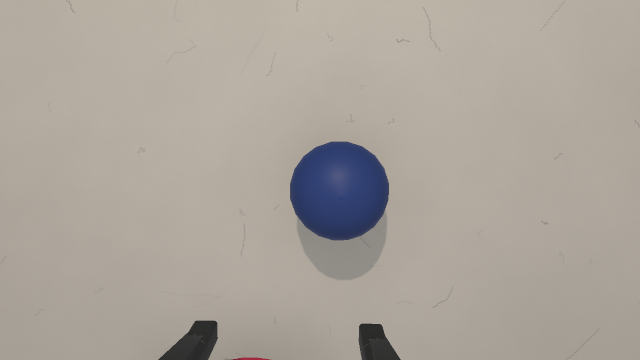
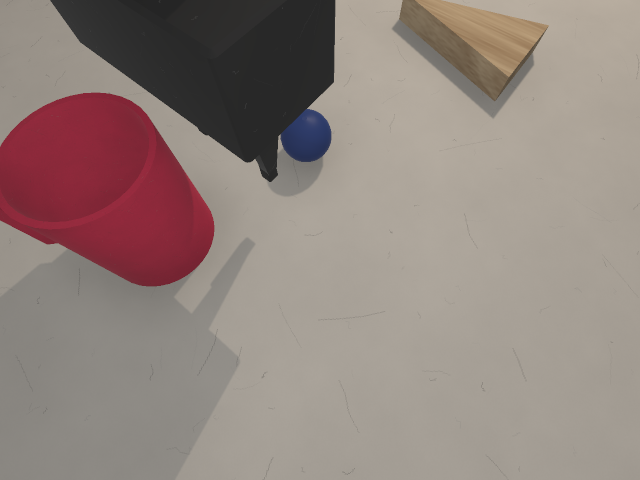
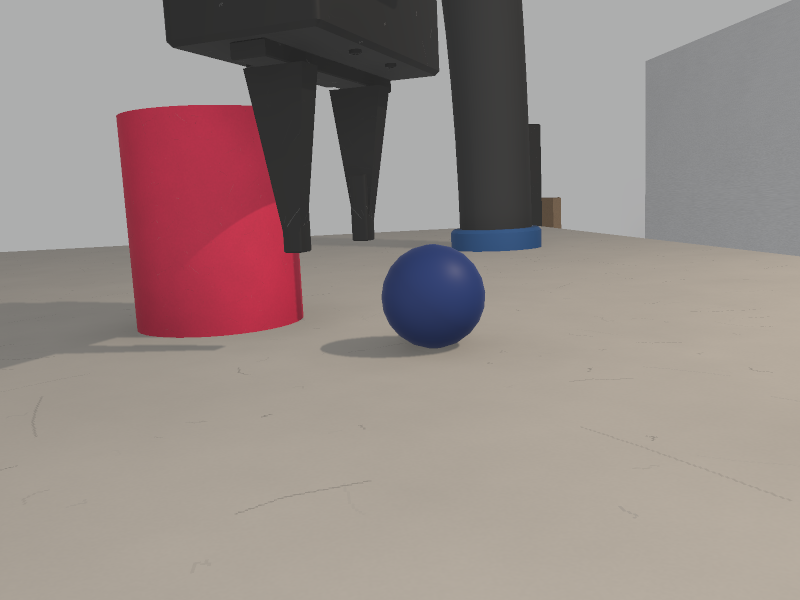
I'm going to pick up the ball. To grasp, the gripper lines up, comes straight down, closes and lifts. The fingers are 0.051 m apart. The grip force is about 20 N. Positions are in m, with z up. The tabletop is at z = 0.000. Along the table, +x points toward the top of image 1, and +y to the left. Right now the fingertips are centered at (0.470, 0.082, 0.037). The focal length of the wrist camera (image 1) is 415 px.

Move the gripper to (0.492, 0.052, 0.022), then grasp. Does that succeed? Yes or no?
No

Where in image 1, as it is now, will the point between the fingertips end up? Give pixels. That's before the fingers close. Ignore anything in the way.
(367, 260)
